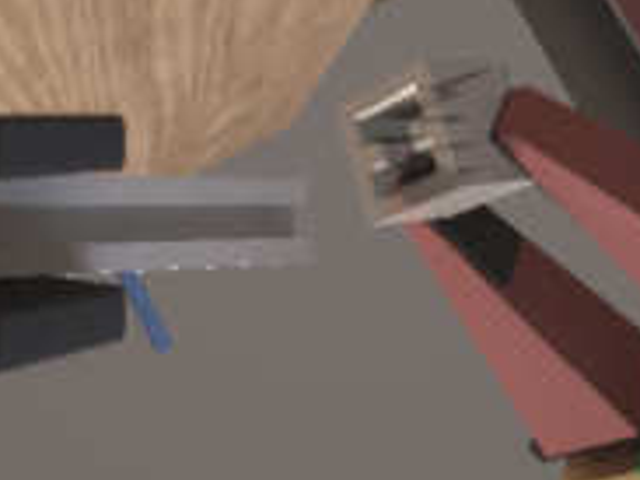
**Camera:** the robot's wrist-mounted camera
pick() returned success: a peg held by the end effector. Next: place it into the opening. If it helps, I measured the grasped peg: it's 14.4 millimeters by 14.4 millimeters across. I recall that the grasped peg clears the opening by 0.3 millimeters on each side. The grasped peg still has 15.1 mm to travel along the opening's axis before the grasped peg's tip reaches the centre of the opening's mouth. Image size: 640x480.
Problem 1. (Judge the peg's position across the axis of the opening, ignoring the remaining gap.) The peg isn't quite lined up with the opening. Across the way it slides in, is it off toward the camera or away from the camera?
away
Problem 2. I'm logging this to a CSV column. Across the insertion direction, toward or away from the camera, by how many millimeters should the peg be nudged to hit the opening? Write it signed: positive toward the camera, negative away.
15
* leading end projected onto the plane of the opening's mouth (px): (342, 216)
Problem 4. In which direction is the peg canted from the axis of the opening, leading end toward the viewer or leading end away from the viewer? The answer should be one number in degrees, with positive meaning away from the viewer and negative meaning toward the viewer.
-2
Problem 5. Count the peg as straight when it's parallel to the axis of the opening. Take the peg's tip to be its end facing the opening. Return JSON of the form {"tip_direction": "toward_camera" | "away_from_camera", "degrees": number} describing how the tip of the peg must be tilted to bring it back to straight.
{"tip_direction": "away_from_camera", "degrees": 2}
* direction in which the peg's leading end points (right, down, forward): [0.74, 0.07, 0.67]
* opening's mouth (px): (395, 144)
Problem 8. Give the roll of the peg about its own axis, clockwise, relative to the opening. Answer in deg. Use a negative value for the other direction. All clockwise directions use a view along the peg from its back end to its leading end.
+13
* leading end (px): (283, 223)
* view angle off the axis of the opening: 42 deg
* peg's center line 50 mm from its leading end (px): (21, 227)
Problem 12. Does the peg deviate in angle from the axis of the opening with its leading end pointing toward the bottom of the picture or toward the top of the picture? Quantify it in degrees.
down, 4 deg
